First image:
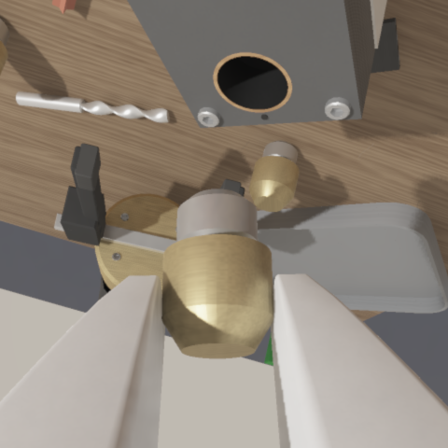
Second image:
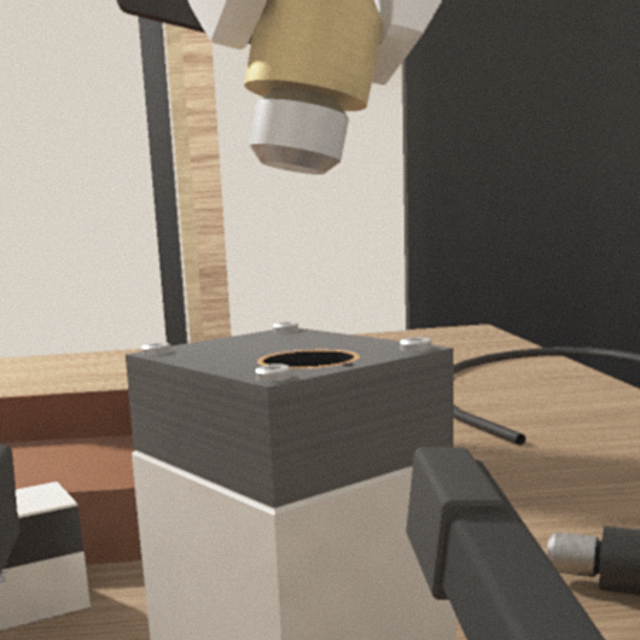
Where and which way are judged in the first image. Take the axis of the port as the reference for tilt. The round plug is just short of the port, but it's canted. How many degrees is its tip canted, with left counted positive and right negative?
+14°

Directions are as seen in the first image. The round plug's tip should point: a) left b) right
b

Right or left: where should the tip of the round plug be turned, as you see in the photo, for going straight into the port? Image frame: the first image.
right

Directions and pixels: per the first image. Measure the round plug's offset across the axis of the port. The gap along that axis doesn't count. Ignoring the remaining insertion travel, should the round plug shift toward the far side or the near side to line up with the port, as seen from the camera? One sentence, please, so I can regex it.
It should shift toward the far side.

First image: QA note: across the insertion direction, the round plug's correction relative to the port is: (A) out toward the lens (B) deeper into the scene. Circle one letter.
B

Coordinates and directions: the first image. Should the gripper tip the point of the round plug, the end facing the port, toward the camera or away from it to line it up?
Toward the camera

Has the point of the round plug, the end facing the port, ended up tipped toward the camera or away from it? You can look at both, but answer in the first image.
Away from it
